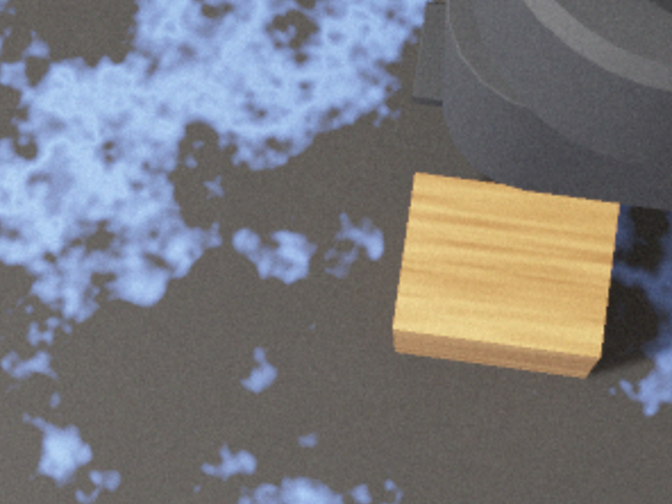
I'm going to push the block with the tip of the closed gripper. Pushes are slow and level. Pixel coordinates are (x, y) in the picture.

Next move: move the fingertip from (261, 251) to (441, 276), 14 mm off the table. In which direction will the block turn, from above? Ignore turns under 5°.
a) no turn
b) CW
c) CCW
a
